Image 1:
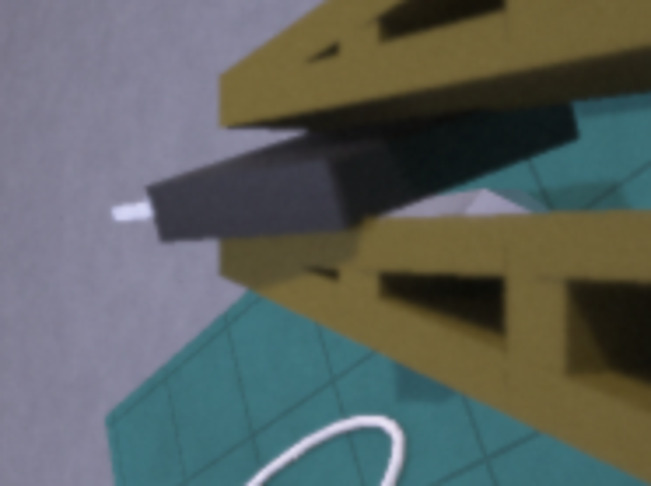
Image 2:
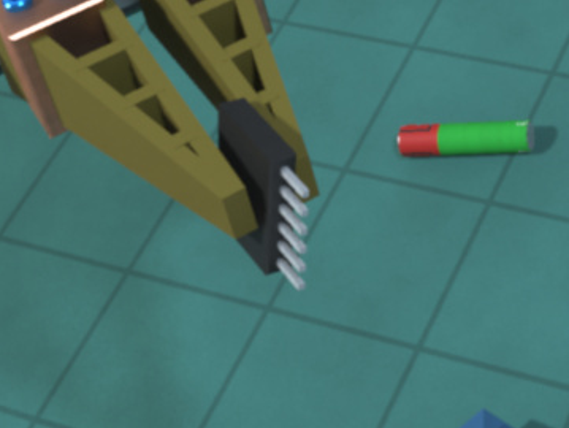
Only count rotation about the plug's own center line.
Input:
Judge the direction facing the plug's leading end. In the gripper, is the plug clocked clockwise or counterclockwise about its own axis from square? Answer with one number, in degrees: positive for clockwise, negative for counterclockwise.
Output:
16.6
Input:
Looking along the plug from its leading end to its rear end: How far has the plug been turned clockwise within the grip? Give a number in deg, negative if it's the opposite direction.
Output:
16.6
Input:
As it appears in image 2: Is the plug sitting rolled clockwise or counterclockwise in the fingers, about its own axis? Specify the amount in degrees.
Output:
16.6° clockwise
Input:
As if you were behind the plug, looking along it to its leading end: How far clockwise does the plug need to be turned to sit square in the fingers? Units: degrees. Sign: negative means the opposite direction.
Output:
16.6
